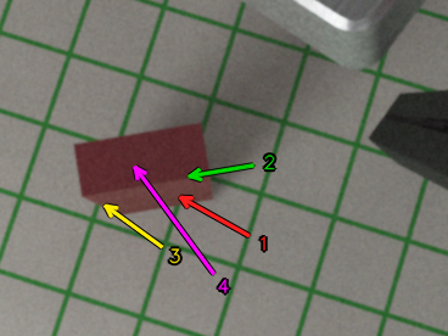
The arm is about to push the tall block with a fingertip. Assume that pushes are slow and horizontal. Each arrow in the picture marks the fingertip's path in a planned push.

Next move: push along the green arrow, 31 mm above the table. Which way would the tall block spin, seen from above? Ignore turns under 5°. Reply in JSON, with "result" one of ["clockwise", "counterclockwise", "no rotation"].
{"result": "no rotation"}

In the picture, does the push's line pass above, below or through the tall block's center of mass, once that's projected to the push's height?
Through it

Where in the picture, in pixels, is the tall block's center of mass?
(154, 176)

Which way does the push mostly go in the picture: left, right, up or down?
left

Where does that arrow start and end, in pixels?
From (252, 165) to (190, 176)
